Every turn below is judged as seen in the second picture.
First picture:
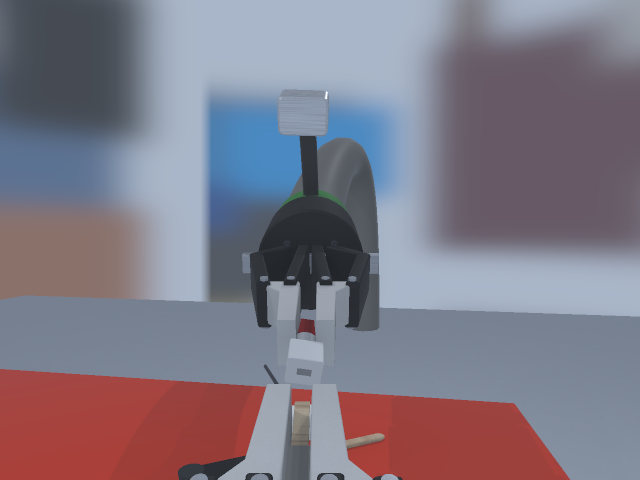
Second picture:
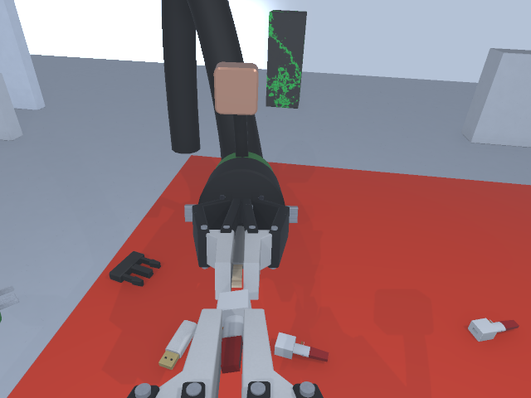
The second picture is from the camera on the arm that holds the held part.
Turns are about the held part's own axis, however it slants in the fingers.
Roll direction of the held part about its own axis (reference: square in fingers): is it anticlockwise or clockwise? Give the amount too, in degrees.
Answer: Anticlockwise, 9 degrees

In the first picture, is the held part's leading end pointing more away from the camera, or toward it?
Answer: Toward

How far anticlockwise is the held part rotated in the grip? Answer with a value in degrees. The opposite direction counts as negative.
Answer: 9
